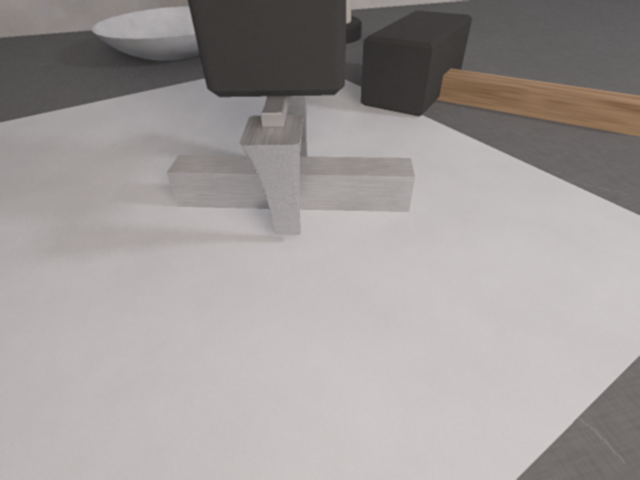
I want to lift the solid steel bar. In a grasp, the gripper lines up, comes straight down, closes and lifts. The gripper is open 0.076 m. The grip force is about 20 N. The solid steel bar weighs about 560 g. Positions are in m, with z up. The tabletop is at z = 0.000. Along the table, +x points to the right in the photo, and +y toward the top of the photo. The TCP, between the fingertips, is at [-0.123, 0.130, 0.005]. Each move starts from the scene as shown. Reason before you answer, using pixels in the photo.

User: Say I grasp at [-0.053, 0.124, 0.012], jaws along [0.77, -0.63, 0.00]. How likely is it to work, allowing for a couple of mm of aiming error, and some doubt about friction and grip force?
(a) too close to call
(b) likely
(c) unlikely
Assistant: Open fingertips: [358, 164] and [473, 207]
Their height above the table: 0.012 m
Way in: clear.
The fingers overlap it by 0.012 m from their tips.
They meet a corner or a slope.
That's too steep for friction to hold.
Answer: c

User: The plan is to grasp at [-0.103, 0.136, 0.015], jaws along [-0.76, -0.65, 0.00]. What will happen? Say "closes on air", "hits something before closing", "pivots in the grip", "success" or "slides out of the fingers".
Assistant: Open fingertips: [274, 195] and [368, 151]
Their height above the table: 0.015 m
Way in: clear.
The fingers overlap it by 0.009 m from their tips.
Width at the pads: 0.041 m
Once gripped, the pads press on it about 25° from head-on.
Weight: about 560 g
Center of mass: [291, 182], 0.011 m horizontally from the middle of where it's gripped
That's more twist than the pads can resist.
Answer: pivots in the grip

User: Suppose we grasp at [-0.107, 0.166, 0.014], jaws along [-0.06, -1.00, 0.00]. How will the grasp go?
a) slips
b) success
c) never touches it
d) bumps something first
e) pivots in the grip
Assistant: Open fingertips: [315, 180] and [322, 125]
Their height above the table: 0.014 m
Way in: a finger hits the solid steel bar at [324, 169].
Answer: d

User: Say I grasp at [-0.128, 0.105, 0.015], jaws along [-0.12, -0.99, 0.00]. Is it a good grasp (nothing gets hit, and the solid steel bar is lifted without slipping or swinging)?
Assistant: Open fingertips: [264, 249] and [292, 167]
Their height above the table: 0.015 m
Way in: clear.
The fingers overlap it by 0.010 m from their tips.
Width at the pads: 0.020 m
Once gripped, the pads press on it head-on.
Weight: about 560 g
Center of mass: [291, 182], 0.002 m horizontally from the middle of where it's gripped
The pads can hold that.
Answer: Yes
